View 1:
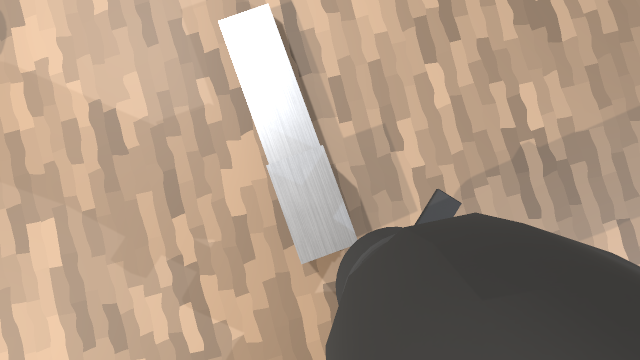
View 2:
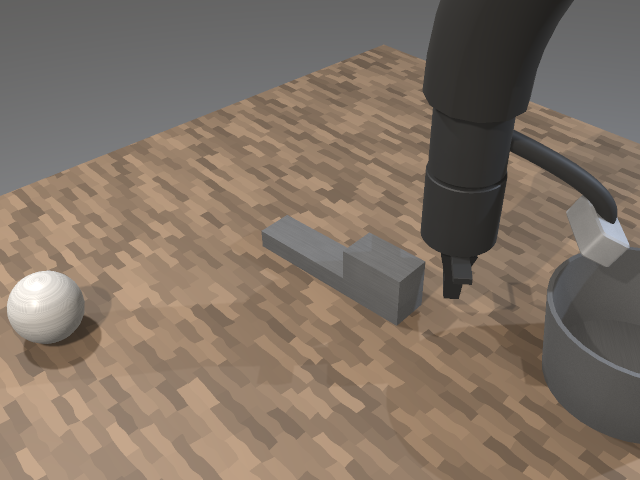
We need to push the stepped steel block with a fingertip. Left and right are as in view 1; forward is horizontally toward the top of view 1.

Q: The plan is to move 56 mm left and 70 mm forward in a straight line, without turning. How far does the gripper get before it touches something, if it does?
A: About 15 mm
